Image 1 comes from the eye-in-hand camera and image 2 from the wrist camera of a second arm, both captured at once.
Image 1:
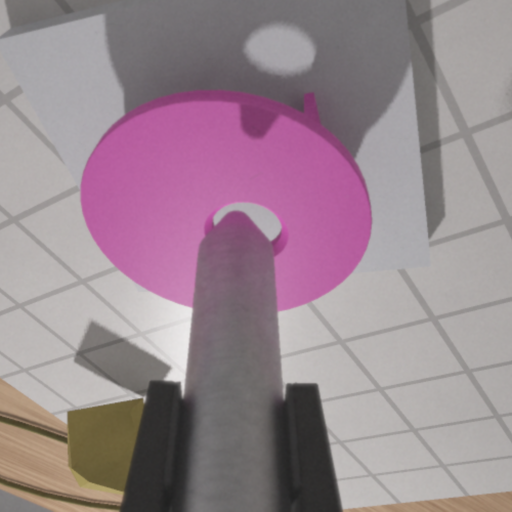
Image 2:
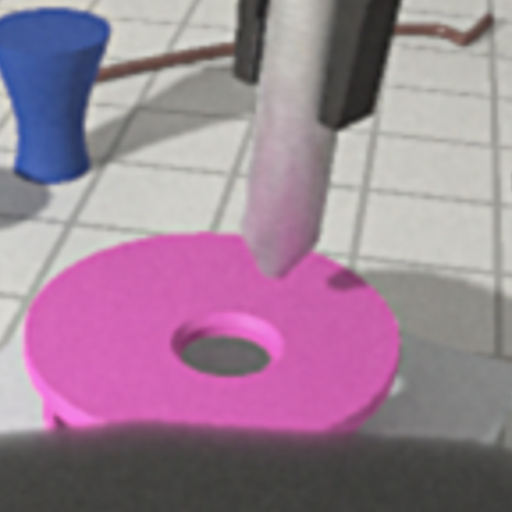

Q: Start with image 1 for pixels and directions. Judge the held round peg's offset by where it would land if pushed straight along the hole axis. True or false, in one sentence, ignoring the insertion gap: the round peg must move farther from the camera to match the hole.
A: True, it must move farther from the camera.
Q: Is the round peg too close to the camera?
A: Yes.
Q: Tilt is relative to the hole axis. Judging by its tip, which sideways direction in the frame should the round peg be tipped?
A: Right
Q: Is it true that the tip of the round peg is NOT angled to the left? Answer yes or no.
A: no
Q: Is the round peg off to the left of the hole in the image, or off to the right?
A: It's off to the left.
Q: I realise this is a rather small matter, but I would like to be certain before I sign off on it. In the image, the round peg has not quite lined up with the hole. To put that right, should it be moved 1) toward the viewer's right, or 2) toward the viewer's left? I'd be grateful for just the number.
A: 1
